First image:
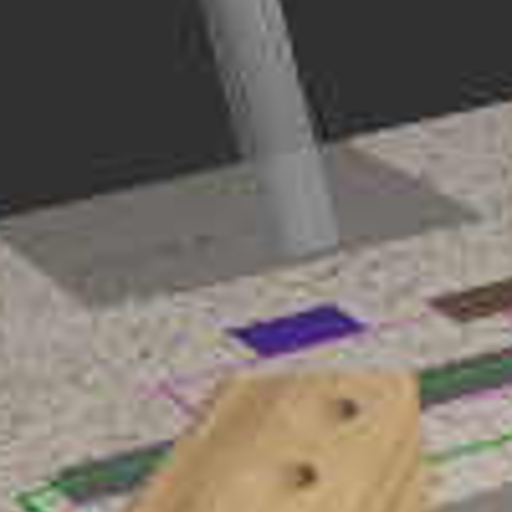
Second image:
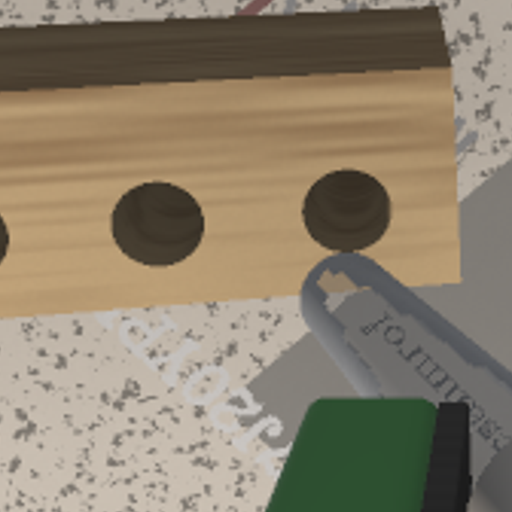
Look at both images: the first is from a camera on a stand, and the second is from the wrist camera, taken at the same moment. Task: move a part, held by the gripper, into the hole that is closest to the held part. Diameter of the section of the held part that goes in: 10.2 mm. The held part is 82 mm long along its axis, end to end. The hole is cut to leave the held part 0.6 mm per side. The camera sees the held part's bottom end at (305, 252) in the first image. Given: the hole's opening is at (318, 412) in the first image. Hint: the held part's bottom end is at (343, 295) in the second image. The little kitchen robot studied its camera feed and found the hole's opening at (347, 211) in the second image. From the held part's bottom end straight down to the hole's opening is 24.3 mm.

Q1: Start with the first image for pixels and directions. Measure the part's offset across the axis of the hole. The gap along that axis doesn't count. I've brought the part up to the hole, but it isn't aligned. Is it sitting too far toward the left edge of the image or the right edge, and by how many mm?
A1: The right edge, 1 mm
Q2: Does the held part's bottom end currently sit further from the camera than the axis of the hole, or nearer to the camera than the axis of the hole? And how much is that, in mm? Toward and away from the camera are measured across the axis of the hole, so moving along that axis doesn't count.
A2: 0 mm
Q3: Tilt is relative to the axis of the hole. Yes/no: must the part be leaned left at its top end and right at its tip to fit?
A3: no
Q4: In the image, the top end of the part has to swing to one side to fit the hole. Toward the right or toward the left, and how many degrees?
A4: Toward the right, 7°
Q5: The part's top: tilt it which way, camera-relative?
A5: Toward the camera.
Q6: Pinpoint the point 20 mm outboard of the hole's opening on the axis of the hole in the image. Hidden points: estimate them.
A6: (302, 281)
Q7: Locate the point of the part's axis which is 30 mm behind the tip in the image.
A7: (251, 42)
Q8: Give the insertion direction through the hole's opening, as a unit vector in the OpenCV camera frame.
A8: [0.07, 0.90, 0.43]
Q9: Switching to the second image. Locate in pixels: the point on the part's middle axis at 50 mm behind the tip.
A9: (465, 421)
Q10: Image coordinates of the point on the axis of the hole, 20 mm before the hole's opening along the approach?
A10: (344, 272)
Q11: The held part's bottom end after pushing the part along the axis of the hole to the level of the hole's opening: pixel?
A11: (347, 218)
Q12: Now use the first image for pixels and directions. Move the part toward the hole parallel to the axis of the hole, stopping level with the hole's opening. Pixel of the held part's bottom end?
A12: (325, 412)
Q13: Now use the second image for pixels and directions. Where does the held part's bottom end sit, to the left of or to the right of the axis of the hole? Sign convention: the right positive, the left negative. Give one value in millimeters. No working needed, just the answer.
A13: 0
